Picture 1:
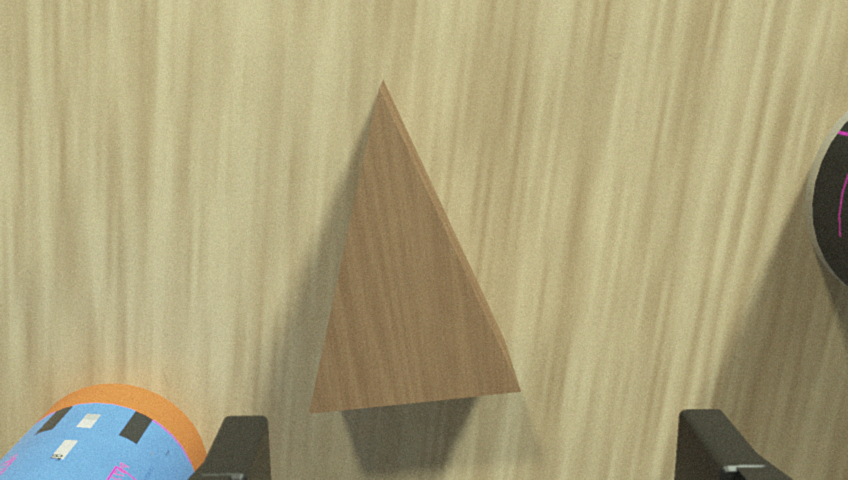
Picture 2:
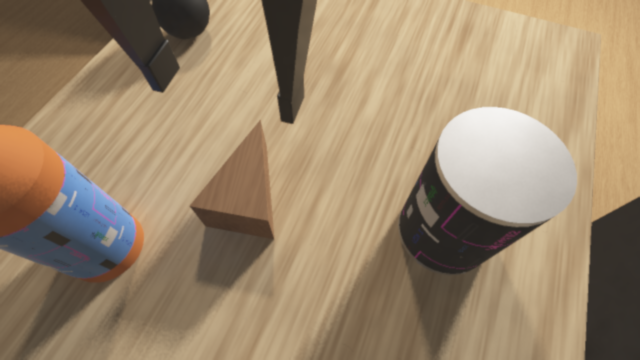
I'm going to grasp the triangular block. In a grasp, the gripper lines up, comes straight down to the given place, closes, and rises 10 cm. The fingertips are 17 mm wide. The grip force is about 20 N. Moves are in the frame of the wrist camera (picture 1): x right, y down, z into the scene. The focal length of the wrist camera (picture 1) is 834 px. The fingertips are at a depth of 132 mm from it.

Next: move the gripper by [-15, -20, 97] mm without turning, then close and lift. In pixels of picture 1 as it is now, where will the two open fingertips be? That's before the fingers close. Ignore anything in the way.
[282, 301] and [515, 298]

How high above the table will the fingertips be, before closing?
35 mm

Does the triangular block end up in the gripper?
Yes
